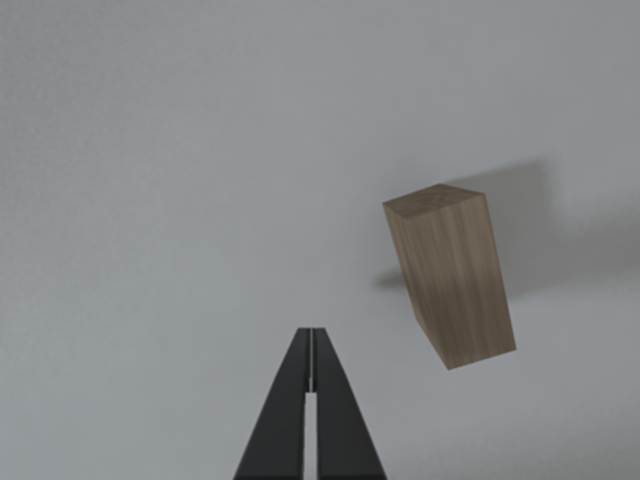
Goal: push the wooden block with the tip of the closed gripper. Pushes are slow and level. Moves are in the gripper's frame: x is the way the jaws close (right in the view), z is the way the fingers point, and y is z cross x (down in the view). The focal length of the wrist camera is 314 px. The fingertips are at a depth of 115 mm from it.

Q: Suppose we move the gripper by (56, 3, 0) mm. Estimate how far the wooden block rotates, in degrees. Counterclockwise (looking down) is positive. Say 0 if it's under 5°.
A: 26

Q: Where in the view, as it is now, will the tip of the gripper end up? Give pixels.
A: (461, 338)

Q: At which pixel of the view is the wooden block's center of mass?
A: (443, 269)

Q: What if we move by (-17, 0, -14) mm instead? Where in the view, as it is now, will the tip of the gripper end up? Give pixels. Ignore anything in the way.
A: (258, 359)
